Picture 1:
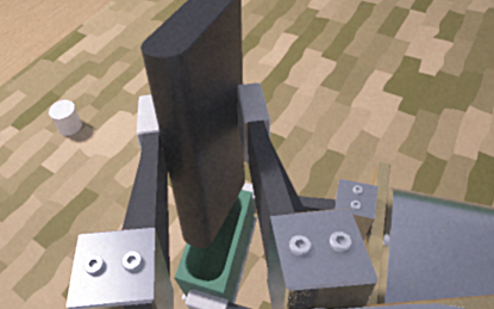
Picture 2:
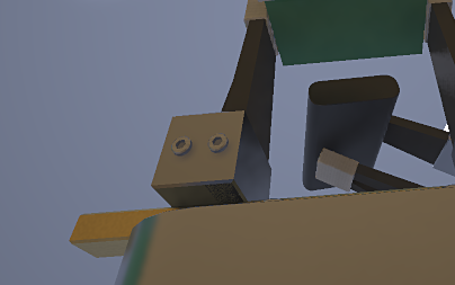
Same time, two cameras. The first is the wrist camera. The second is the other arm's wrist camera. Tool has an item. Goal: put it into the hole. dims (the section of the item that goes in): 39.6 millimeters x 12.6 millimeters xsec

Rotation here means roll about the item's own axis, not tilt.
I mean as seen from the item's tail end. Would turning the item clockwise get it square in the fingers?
no
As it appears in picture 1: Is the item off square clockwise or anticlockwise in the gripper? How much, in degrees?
32° clockwise
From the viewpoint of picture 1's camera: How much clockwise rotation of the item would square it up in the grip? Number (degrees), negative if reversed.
-32
